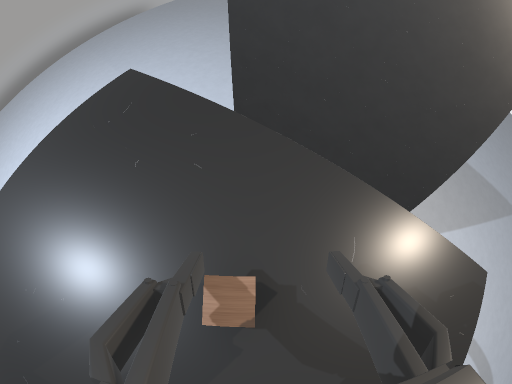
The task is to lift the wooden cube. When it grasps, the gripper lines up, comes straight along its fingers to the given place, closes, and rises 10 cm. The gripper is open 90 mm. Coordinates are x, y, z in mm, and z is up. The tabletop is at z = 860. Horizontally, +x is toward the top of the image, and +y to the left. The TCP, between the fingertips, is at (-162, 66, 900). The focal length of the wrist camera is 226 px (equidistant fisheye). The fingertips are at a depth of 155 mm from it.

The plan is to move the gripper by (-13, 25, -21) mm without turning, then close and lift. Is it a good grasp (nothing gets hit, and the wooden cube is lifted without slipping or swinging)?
Yes.

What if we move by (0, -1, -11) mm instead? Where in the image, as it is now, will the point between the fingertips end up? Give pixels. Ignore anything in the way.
(266, 266)

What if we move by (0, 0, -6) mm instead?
(266, 265)

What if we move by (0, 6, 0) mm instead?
(258, 263)

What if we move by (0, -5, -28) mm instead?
(270, 269)

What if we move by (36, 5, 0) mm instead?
(258, 216)

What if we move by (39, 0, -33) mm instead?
(263, 228)

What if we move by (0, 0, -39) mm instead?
(263, 272)
